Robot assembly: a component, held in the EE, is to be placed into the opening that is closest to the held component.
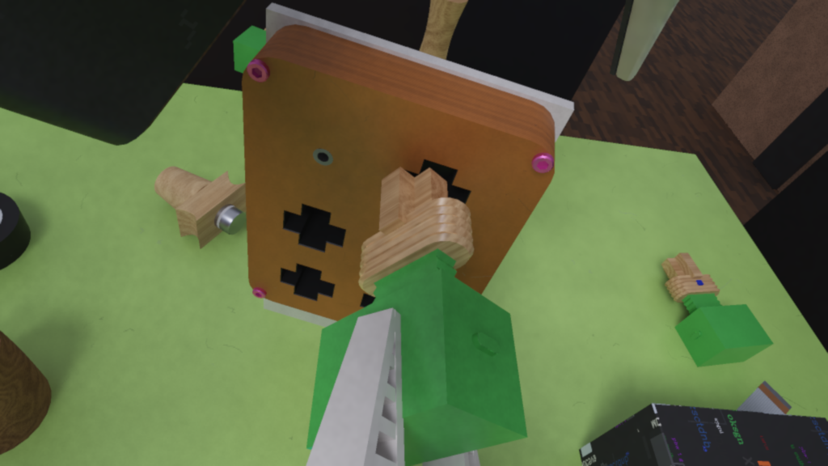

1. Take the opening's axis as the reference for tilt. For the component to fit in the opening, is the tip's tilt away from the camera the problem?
No

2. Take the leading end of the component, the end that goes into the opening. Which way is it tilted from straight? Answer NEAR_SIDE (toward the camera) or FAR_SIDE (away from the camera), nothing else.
NEAR_SIDE

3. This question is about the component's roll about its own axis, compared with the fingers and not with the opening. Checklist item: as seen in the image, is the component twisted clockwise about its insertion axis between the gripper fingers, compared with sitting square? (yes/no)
No

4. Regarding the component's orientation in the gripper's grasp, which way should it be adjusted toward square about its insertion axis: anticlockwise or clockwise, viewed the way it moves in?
Clockwise

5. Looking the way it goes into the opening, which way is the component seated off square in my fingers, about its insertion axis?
Counterclockwise

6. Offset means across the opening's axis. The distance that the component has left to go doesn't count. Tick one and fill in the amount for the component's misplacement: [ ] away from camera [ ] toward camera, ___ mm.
Toward camera, 4.0 mm

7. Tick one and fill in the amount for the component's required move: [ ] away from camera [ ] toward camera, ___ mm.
Away from camera, 4.0 mm

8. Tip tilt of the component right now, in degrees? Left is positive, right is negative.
+12°

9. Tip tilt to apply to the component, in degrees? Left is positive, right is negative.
-12°

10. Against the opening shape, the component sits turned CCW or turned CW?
CW

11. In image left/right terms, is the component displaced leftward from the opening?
Yes

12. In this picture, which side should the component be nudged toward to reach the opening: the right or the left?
It should be nudged toward the right.

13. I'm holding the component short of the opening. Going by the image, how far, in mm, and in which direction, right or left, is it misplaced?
5.6 mm, left
